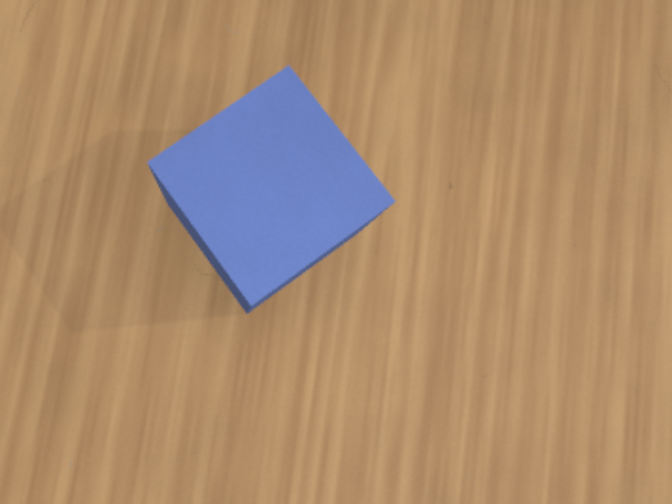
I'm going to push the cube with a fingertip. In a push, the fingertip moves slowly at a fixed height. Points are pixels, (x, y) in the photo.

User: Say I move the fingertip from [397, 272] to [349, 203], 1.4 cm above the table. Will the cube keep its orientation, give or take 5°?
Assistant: No.
